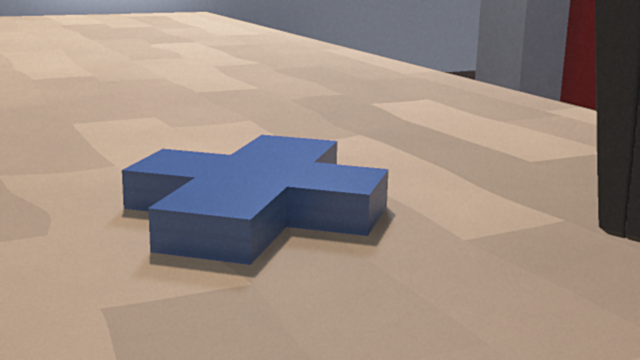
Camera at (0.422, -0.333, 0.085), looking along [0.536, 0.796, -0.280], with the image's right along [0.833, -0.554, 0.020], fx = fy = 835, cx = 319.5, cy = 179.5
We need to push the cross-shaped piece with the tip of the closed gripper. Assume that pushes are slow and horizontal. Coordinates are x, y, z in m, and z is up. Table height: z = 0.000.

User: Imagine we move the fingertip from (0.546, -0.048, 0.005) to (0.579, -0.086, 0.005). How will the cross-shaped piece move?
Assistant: It slides, and turns clockwise by about 25° (seen from above).
